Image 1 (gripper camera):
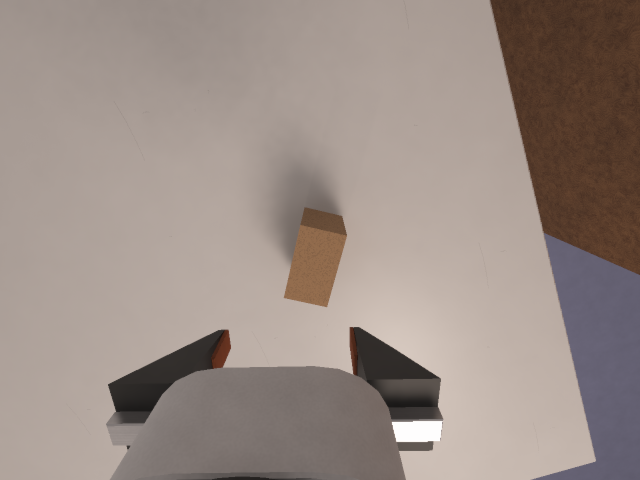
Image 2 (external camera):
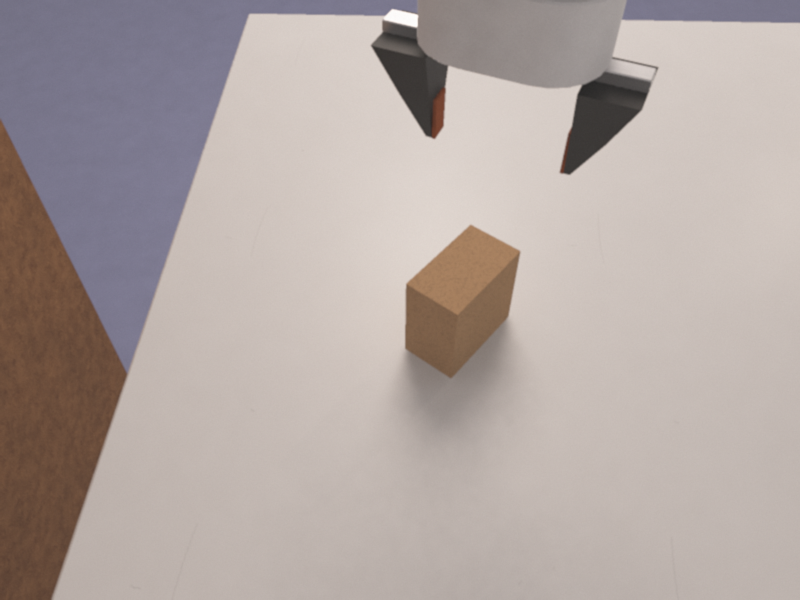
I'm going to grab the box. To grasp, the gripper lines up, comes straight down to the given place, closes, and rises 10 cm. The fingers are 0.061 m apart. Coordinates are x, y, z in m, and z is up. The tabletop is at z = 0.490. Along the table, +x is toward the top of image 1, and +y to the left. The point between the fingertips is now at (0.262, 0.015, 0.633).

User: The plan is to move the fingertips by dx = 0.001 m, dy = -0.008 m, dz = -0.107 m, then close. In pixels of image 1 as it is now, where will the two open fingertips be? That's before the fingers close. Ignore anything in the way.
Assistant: (275, 257) and (348, 256)

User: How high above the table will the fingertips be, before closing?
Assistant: 0.035 m

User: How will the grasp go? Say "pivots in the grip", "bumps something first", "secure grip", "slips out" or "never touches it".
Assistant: secure grip
